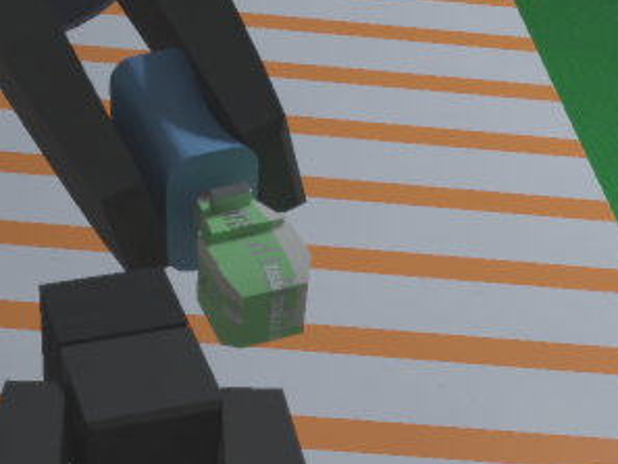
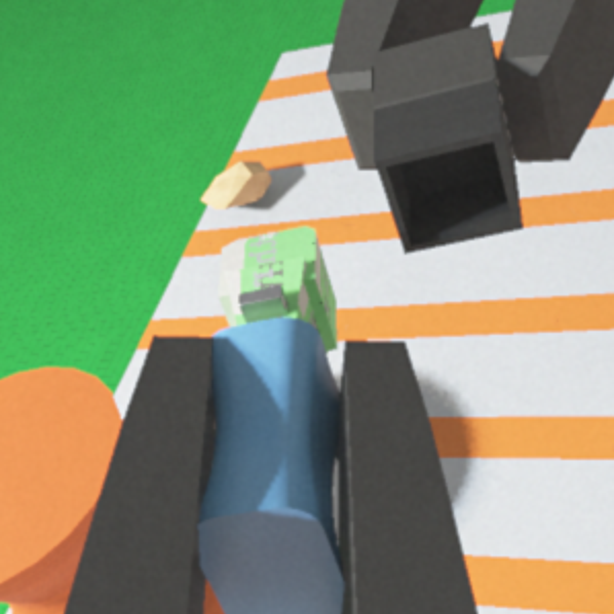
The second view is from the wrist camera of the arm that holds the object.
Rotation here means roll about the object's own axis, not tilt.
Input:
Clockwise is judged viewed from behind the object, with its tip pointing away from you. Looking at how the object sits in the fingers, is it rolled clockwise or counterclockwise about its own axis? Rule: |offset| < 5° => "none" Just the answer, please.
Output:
counterclockwise

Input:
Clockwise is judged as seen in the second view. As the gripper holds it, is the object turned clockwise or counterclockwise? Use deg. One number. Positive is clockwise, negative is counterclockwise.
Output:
-16

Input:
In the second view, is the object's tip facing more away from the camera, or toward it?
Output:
away

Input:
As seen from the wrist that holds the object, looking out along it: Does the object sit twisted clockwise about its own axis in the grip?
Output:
no
